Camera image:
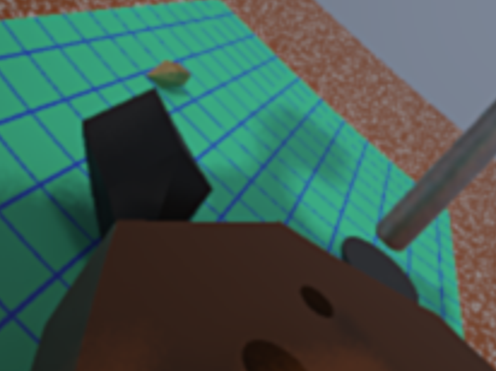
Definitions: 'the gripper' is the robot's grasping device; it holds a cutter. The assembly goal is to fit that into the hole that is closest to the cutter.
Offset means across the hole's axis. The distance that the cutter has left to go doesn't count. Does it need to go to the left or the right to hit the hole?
left
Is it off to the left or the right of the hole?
right
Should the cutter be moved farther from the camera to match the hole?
No
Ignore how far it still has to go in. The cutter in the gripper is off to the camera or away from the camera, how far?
Away from the camera, 6 mm.
